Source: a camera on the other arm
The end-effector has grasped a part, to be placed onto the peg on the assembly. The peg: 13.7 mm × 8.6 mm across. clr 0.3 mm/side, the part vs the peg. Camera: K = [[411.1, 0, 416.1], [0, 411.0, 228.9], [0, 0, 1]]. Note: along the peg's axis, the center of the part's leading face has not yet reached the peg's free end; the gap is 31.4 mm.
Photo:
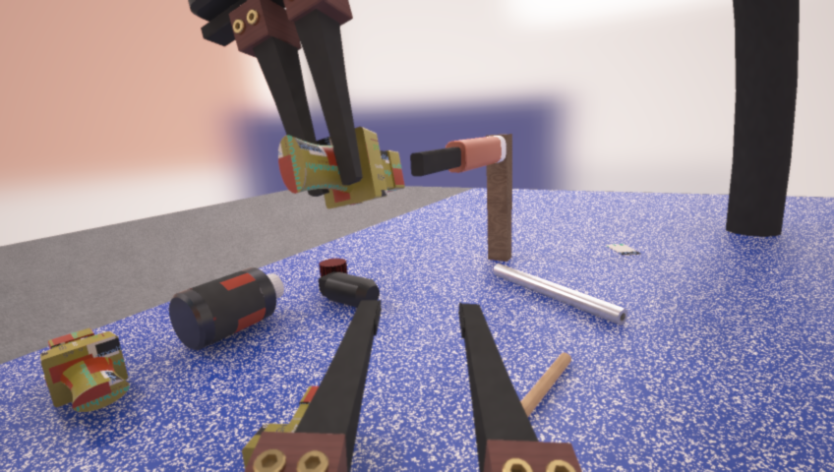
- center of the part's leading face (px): (390, 172)
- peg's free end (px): (416, 164)
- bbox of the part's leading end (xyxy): [375, 151, 405, 193]
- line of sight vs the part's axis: 29°
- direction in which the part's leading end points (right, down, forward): [0.42, -0.08, 0.90]
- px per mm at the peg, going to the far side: 1.5
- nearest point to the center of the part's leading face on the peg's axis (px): (386, 170)
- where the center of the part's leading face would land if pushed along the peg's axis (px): (420, 166)
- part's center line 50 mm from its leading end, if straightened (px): (323, 187)
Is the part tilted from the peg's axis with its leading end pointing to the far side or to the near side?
far side
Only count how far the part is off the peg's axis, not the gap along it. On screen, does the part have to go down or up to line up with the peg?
Up
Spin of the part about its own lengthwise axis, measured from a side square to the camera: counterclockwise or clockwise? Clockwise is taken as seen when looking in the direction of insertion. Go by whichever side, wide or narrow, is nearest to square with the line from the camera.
counterclockwise
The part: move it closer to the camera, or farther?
Farther
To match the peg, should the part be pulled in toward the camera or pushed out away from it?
Pushed out
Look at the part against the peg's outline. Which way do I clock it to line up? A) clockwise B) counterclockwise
A
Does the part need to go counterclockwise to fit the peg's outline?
No
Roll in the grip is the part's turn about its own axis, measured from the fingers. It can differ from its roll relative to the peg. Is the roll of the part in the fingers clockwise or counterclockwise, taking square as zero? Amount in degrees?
clockwise, 5°
